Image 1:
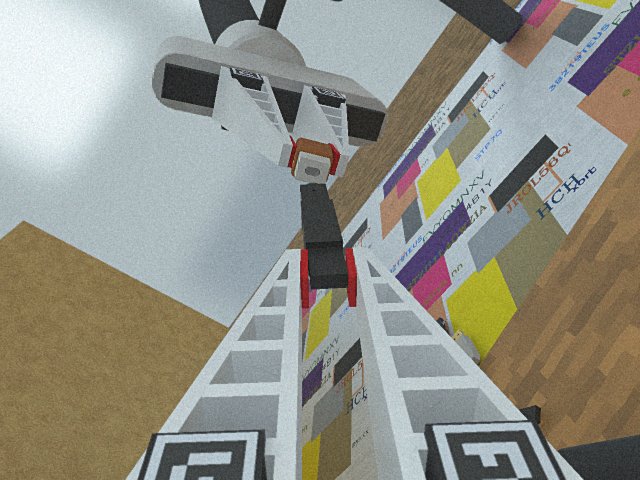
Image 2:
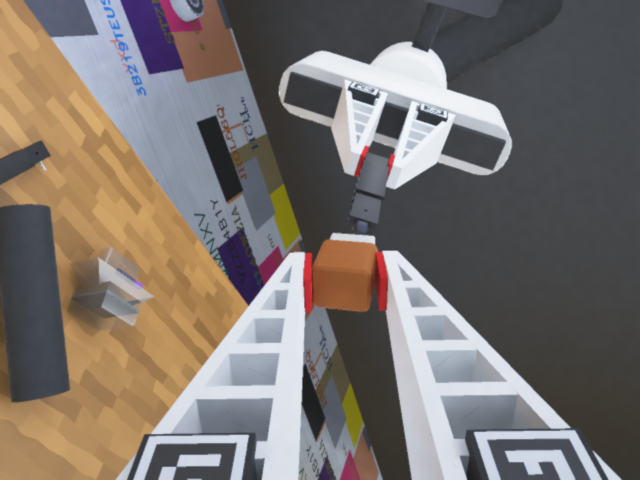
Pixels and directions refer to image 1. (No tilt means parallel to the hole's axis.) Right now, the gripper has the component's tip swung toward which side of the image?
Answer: Left
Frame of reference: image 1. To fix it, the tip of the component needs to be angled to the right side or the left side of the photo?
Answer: It needs to be angled to the right side.
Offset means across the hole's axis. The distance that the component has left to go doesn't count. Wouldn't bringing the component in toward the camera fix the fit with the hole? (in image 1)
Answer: Yes
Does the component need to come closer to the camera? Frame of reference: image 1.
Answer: Yes.
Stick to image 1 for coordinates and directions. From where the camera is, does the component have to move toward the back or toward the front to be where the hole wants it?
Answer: front
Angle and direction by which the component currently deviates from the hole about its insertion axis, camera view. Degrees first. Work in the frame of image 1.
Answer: 16° counterclockwise
